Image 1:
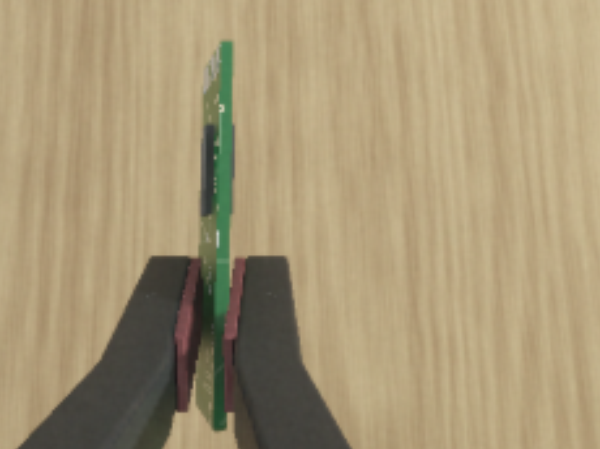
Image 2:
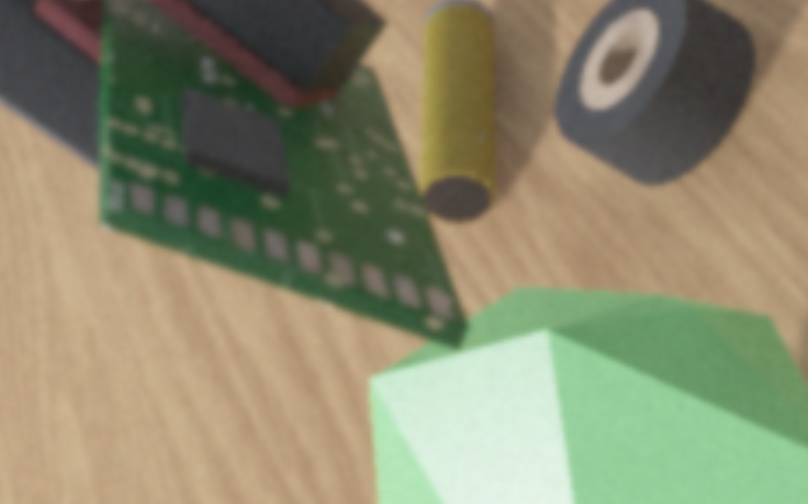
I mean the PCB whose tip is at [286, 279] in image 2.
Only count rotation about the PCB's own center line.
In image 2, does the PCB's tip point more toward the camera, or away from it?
Toward
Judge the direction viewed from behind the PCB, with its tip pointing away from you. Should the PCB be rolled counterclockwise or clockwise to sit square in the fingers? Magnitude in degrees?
Counterclockwise, 11°
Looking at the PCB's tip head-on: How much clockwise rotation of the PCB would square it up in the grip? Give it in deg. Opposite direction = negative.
11
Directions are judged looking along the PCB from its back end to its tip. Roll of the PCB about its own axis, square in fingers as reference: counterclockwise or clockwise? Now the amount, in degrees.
Clockwise, 11°
